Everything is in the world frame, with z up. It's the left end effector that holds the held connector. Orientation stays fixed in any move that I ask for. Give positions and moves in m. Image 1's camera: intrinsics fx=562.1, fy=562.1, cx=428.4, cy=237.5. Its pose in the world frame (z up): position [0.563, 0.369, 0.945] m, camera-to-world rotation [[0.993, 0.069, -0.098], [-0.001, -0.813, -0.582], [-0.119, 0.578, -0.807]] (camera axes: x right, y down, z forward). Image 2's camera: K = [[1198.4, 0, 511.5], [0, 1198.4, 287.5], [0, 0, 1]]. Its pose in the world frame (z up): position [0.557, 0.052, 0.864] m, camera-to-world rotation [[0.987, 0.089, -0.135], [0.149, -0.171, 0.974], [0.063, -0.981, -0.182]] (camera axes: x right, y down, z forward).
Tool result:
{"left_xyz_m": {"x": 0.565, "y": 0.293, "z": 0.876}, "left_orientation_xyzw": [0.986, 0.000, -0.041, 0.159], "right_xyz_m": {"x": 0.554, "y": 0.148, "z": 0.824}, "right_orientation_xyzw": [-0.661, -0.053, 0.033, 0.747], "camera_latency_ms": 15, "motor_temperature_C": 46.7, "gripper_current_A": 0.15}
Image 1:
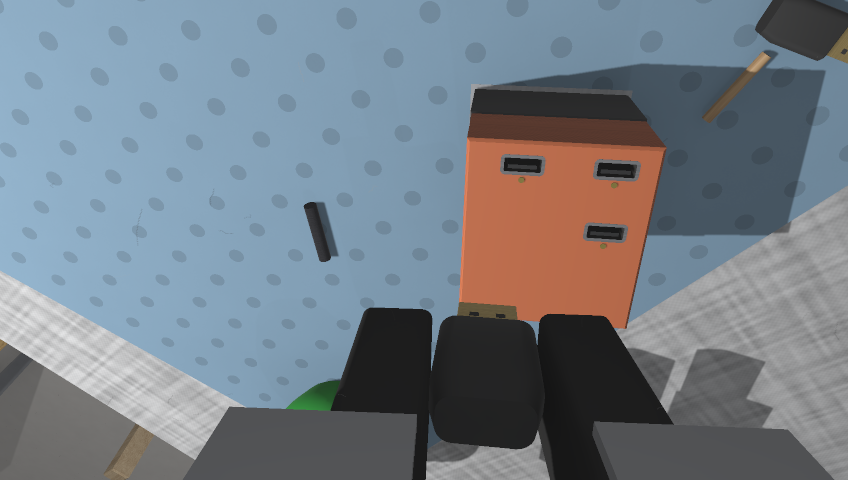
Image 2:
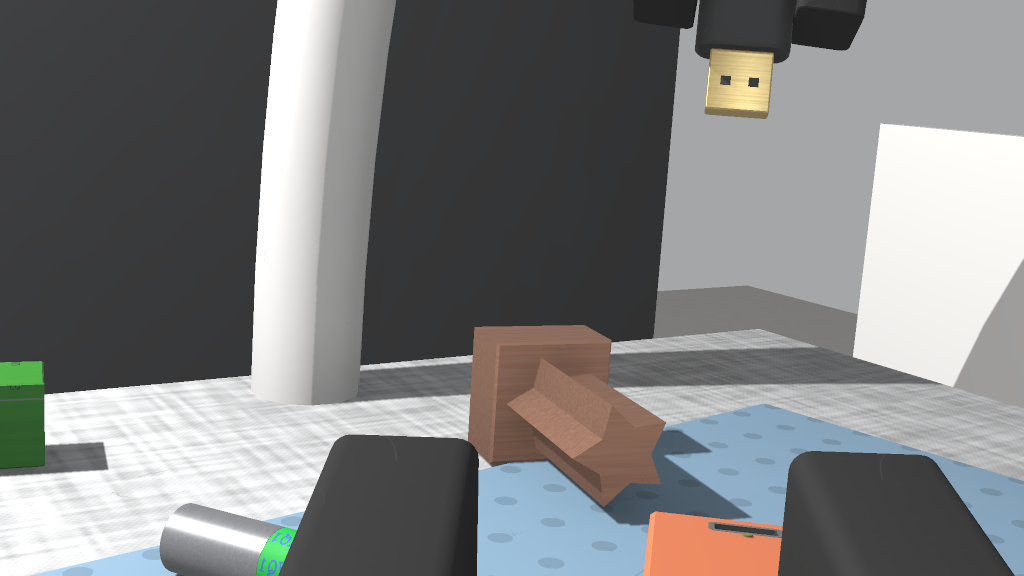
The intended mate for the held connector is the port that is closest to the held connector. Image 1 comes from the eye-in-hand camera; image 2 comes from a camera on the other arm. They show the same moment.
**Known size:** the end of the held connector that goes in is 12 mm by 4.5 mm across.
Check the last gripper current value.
0.15 A

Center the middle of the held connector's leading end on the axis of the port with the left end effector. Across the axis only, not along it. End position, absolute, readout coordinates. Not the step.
{"x": 0.574, "y": 0.297, "z": 0.875}

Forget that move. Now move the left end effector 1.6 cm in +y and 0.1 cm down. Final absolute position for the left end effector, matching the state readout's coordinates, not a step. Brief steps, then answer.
Now at {"x": 0.565, "y": 0.293, "z": 0.876}
Move by {"x": 0.000, "y": 0.016, "z": -0.001}
x: 0.565 + 0.000 = 0.565
y: 0.293 + 0.016 = 0.309
z: 0.876 - 0.001 = 0.875
Final answer: {"x": 0.565, "y": 0.309, "z": 0.875}
